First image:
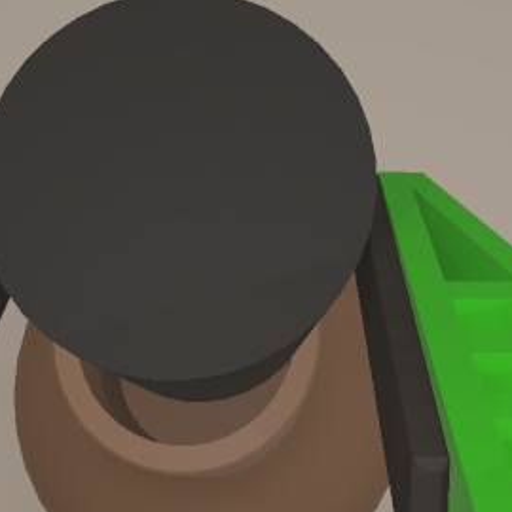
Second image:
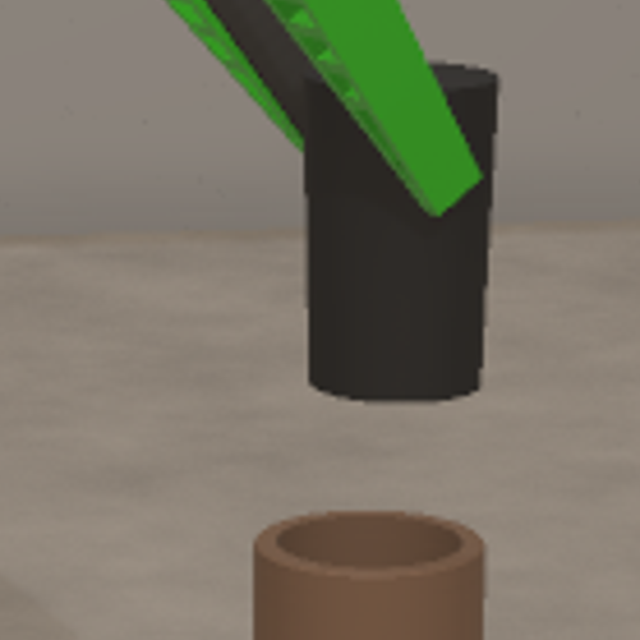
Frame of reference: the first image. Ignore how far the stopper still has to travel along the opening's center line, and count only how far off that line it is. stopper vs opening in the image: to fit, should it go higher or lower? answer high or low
low
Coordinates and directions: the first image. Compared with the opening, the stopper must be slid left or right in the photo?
Left
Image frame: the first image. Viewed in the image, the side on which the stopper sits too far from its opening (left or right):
Right
